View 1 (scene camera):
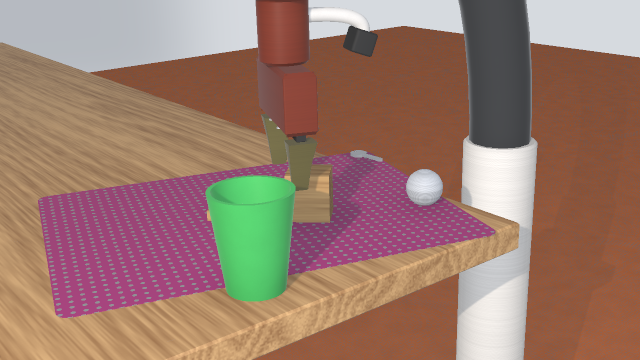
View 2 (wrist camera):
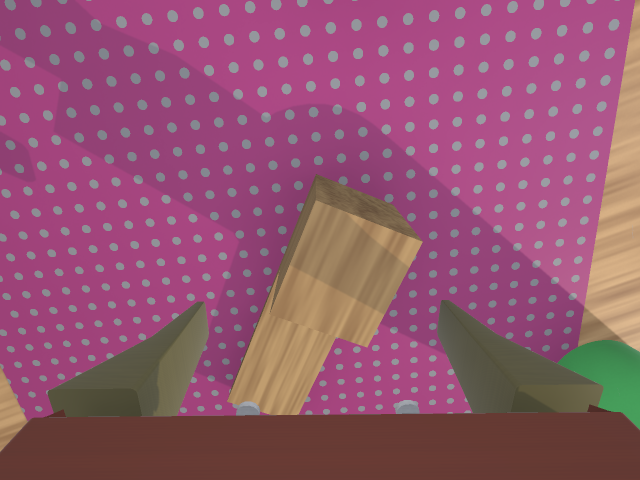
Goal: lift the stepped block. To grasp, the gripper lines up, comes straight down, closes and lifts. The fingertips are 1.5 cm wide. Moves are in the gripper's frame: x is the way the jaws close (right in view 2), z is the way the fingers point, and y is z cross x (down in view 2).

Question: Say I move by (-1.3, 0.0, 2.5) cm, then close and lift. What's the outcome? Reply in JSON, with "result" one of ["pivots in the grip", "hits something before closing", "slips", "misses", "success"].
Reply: {"result": "success"}
